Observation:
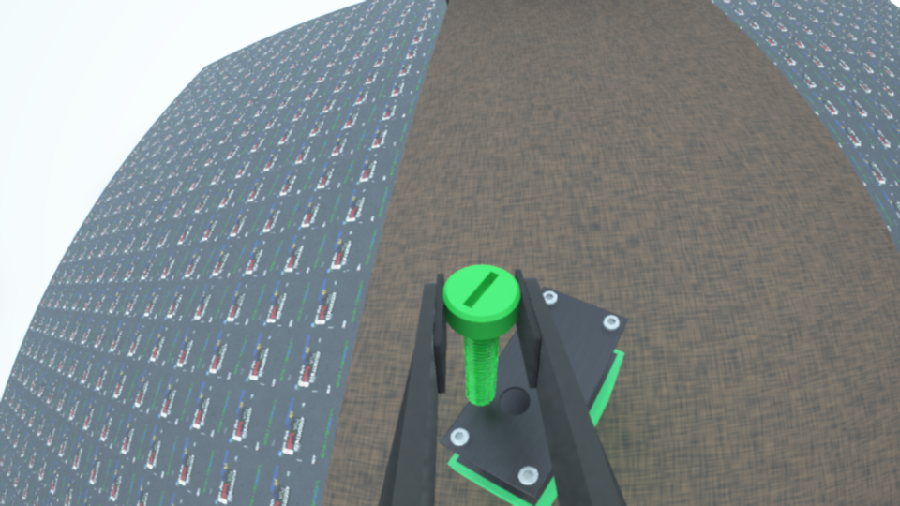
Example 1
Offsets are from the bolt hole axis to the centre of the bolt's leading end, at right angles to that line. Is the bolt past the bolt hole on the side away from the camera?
Yes
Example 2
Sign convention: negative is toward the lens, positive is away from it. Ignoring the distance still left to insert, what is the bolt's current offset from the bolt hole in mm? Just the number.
2.4
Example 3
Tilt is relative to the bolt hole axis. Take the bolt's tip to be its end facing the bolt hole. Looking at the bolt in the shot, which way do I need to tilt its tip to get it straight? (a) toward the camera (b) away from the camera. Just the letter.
b
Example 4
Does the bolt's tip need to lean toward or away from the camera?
It needs to lean away from the camera.
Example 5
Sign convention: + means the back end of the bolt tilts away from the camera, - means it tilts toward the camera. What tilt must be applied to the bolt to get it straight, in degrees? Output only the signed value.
-4.6
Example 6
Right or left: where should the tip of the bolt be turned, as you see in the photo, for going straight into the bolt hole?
right
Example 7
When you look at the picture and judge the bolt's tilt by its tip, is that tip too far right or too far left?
The tip is too far left.
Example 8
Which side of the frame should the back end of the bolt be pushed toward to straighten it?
Left
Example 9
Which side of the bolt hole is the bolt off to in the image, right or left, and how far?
Left, 10.8 mm
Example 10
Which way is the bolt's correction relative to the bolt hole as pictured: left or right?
Right
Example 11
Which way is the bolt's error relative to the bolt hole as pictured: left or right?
Left
